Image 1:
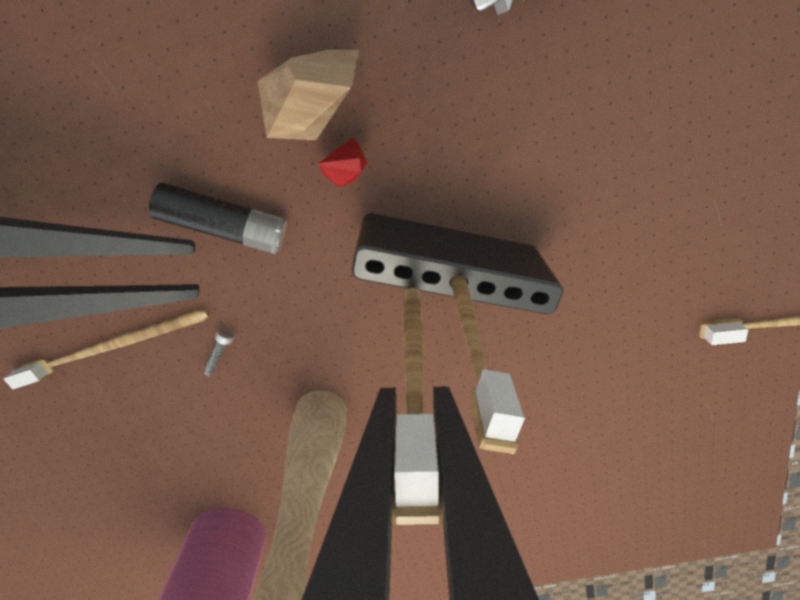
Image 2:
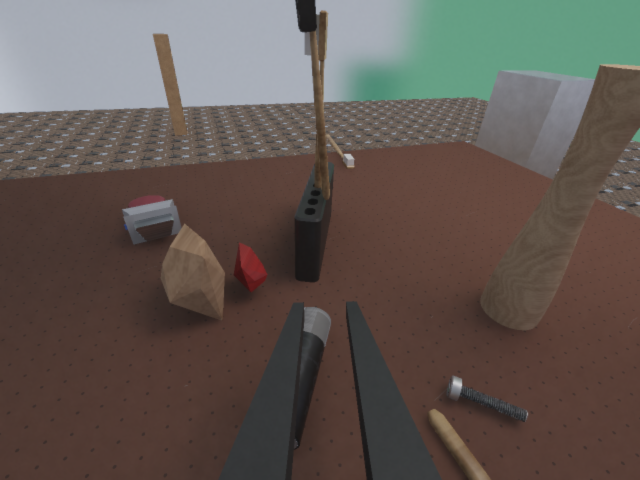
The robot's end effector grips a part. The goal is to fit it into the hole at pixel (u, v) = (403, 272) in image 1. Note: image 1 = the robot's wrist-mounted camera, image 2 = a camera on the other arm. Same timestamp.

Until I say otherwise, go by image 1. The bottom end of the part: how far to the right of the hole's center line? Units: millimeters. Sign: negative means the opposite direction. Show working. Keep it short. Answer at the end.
Leading end at (412,291), hole at (403,272)
Gap along the axis ≈ 0.4 mm
Pushed straight in, it lands at (412,290)
Its miss has a component of 8.7 px to the right
Scale that way ≈ 1.99 px/mm
Offset = 8.7 / 1.99 = 4.4 mm
Answer: 4.4

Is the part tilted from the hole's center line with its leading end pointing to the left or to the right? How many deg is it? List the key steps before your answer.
Leading end at (412,291)
50 mm back along its center line: (413,332)
If it were straight, that would be at (414,345)
The difference has a component of 1.0 px to the left
At about 2.44 px/mm, that's 1.0 / 2.44 = 0.4 mm
Its tail end leans asin(0.4 / 50) = 0° that way
Answer: 0 deg

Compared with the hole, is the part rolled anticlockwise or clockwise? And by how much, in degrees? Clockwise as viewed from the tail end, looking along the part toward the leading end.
13 deg anticlockwise

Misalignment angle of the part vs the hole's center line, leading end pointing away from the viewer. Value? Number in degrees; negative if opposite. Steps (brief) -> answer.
If it were straight, the part would be seen about 27° from end-on
It's seen about 19° from end-on
Its tail end leans 27 - 19 = 8° toward the viewer, so its leading end points away from the viewer
Answer: 8

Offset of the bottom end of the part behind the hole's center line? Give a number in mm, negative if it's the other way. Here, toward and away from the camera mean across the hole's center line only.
10.4
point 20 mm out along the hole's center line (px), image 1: (403,290)
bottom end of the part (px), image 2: (326,198)
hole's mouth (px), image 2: (312,201)
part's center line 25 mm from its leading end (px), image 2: (323,166)
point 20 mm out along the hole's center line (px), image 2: (313,175)
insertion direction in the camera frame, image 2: [-0.04, 0.82, 0.57]
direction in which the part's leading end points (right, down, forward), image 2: [0.09, 0.81, 0.58]
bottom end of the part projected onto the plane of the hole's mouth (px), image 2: (326,198)

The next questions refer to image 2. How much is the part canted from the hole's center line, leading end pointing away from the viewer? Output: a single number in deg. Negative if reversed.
1

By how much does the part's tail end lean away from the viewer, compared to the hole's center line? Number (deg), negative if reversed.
-1
